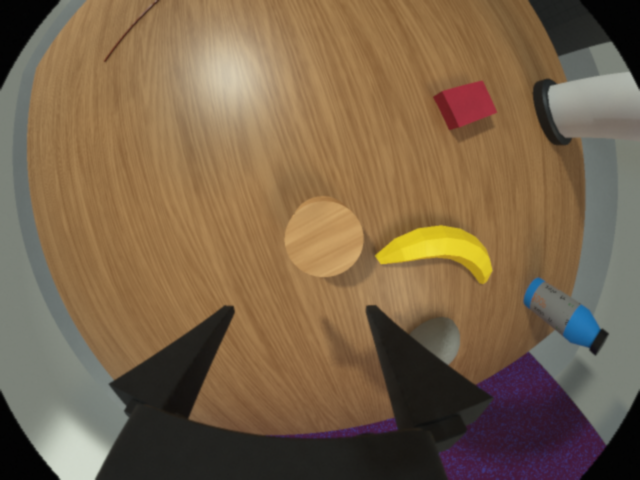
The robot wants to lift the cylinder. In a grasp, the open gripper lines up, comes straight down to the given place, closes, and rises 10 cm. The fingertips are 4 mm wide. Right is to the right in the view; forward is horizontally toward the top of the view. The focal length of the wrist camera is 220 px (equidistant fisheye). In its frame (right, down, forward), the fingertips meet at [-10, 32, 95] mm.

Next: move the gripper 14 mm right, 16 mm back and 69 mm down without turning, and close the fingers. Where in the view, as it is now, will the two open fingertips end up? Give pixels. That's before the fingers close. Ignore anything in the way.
[285, 277] and [364, 275]

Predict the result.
The fingers miss it, and close on air.

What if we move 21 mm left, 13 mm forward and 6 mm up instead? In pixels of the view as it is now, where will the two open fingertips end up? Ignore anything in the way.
[185, 288] and [320, 292]

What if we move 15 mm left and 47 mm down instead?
[236, 268] and [327, 268]

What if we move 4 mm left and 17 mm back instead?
[233, 335] and [353, 336]

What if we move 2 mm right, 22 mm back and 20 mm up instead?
[236, 370] and [373, 372]

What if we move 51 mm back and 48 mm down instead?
[266, 328] and [346, 328]

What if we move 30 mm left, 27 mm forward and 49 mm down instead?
[213, 229] and [304, 226]

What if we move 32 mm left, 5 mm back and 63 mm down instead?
[224, 266] and [303, 266]
